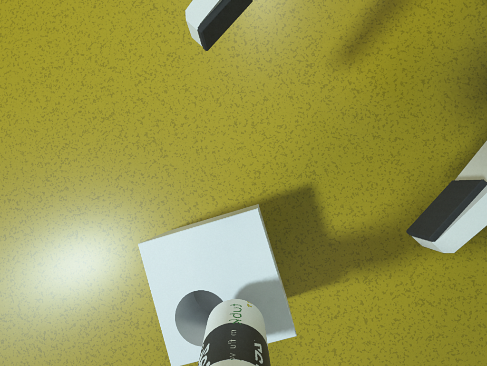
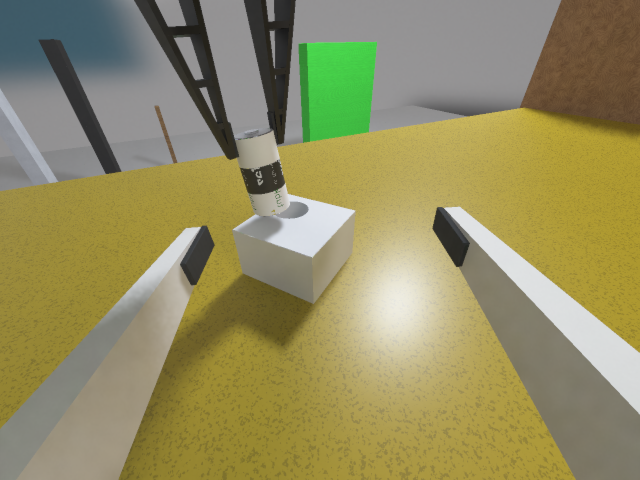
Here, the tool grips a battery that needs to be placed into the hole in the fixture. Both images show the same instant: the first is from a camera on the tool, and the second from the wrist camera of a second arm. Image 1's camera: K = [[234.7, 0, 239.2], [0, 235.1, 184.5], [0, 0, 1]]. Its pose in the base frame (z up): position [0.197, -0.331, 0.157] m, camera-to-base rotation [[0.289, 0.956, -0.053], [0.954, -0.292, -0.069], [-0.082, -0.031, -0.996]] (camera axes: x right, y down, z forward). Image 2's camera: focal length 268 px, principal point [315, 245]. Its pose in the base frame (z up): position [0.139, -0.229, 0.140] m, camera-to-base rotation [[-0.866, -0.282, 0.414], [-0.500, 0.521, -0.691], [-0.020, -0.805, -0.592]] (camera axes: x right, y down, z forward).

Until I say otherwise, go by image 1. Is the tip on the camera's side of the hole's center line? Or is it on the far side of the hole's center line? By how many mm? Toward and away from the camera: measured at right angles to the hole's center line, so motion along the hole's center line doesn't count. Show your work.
Image 1: tip at [235, 325], hole at [201, 318]
Image 2: tip at [271, 207], hole at [290, 209]
Let g be the gap along the axis, d the offset away from image 1's camera, and s the offset to the right in image 1
s ≈ 16.4 mm
In image 1 it looks -3.5 mm out along the axis: 0.51 g + 0.86 d - 0.1 s = -3.5
In image 2 it looks 2.3 mm out along the axis: 0.88 g + 0.45 d - 0.15 s = 2.3
Solving: g = 9.4 mm, d = -7.7 mm
Answer: Camera's side, 7.7 mm

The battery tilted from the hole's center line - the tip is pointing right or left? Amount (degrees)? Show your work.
Tip at [235, 325]
10 mm back along its center line: [235, 342]
If it were straight, that would be at [233, 339]
The difference has a component of 2.6 px right
At about 2.47 px/mm, that's 2.6 / 2.47 = 1.1 mm
Its back end leans asin(1.1 / 10) = 6° that way, so its tip points left
Answer: Left, 6°

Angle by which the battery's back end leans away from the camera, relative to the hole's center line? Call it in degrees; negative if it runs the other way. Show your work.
If it were straight, the battery would be seen about 30° from end-on
It's seen about 36° from end-on
Its back end leans 36 - 30 = 6° away from the camera, so its tip points towards the camera
Answer: 6
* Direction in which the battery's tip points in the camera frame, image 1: [0.01, -0.09, 1.00]
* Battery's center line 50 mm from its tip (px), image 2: [251, 133]
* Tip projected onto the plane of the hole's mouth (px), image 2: [273, 219]
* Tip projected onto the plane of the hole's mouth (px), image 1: [237, 315]

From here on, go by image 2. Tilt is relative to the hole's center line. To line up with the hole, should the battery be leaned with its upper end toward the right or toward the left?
Its upper end should be leaned toward the right.
